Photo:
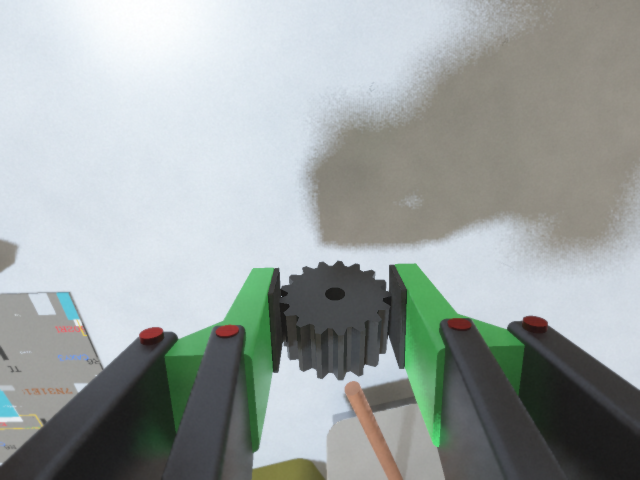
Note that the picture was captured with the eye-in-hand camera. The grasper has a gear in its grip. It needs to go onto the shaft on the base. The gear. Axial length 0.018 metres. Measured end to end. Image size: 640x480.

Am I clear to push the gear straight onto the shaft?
Not yet. Swing the gear's rear end 17.0 degrees left and 5.4 degrees away from the camera, pivoting on its leading end. Shift the gear 2.1 mm left and 0.9 mm towards the camera. Then guide it straight on.
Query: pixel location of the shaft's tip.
(352, 388)
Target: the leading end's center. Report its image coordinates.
(335, 337)
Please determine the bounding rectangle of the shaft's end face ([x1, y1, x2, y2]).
[344, 381, 360, 395]
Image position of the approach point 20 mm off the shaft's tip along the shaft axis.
(334, 350)
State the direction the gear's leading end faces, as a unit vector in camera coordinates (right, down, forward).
[0.03, 0.84, 0.54]
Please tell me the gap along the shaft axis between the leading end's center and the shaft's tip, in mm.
23.9
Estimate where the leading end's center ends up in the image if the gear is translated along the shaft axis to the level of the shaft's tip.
(356, 383)
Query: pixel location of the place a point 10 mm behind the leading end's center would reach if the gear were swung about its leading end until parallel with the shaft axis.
(325, 315)
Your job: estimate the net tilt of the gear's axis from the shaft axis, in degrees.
17.8
